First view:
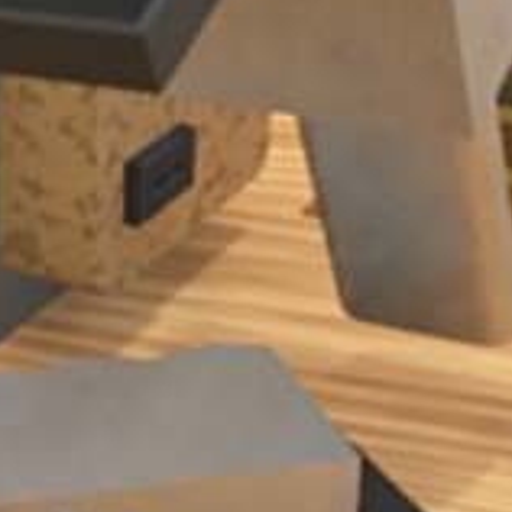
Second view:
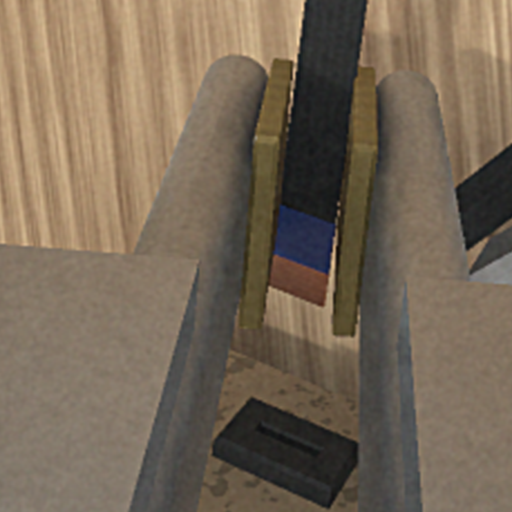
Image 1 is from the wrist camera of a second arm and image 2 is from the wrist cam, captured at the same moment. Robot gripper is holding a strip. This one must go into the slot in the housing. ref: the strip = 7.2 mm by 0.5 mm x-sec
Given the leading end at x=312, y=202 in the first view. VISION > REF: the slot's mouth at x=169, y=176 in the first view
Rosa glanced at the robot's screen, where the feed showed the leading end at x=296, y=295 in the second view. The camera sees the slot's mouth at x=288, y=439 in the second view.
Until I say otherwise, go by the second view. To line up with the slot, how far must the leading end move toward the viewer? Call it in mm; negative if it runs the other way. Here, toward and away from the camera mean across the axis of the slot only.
0.4
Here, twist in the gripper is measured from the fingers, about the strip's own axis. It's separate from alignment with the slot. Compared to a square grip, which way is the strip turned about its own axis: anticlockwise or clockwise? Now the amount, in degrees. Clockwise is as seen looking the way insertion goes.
clockwise, 25°
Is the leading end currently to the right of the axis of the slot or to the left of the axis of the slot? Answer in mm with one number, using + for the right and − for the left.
-1.3
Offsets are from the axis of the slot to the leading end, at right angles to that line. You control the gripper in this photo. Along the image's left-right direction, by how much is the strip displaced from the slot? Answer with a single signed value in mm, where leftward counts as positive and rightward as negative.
+1.3 mm
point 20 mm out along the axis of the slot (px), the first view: x=326, y=211
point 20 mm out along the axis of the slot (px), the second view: x=309, y=280
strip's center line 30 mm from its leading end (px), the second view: x=330, y=41
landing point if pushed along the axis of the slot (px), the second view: x=277, y=435
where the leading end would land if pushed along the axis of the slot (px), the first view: x=174, y=171
